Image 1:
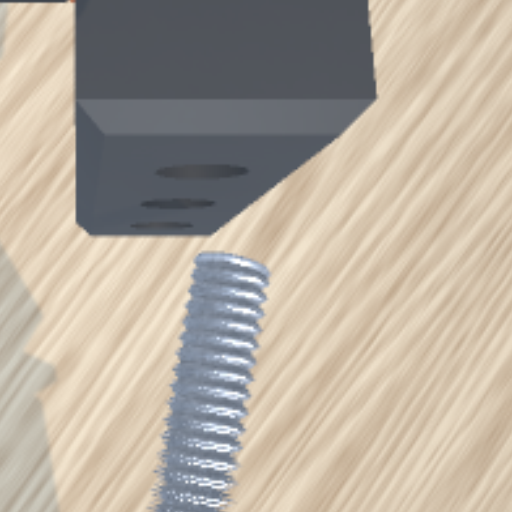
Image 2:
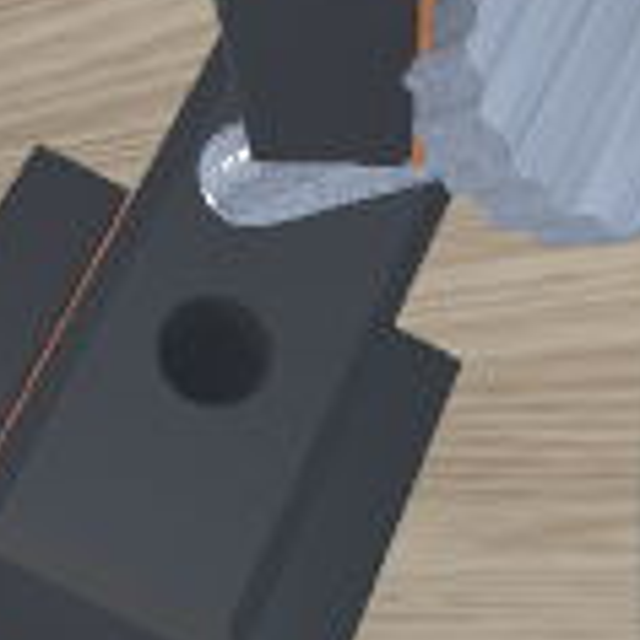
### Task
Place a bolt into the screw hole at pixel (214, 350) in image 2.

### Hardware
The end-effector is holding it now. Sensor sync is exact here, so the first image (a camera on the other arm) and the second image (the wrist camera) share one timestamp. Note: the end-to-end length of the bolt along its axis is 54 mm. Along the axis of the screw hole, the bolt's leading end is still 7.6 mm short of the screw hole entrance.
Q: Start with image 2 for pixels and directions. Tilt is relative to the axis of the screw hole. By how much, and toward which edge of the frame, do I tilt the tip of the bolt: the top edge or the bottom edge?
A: 13° toward the bottom edge
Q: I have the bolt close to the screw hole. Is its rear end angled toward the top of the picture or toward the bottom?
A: Bottom
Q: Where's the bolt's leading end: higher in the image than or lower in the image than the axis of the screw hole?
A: higher
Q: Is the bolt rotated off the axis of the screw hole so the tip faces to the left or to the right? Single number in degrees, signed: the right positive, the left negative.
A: -9
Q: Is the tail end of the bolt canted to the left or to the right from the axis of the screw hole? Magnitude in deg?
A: 9° right
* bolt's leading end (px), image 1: (232, 263)
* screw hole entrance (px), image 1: (201, 172)
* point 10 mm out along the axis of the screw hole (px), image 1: (206, 282)
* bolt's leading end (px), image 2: (246, 175)
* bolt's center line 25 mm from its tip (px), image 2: (390, 128)
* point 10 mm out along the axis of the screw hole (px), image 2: (244, 309)
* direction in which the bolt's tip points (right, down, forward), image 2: [-0.41, 0.12, 0.90]
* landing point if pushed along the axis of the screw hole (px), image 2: (224, 211)
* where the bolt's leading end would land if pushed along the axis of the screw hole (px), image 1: (229, 188)
